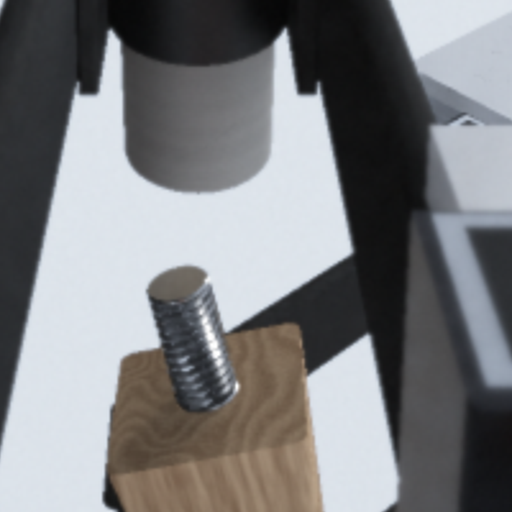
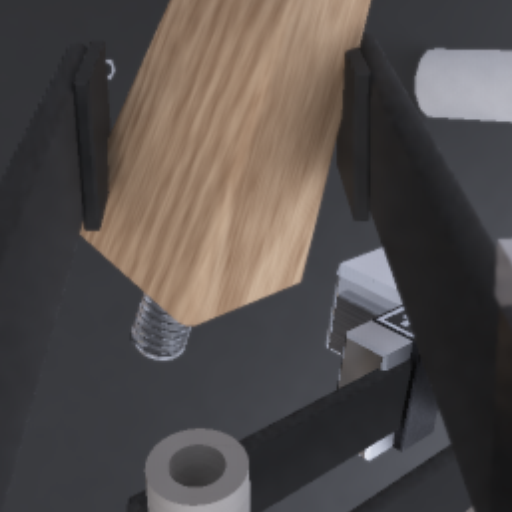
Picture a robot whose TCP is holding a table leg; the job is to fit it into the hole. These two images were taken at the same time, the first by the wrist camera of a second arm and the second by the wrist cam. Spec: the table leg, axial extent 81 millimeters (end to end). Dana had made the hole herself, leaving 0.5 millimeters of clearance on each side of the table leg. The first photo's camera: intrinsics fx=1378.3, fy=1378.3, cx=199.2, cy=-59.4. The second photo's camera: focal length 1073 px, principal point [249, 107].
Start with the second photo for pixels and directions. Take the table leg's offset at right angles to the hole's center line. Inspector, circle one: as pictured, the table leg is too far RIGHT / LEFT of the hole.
Left

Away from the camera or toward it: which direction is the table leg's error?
Toward the camera.

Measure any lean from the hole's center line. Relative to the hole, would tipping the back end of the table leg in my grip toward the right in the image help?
No

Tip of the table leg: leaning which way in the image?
Left

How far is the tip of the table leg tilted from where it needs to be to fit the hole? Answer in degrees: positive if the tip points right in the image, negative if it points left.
-19°
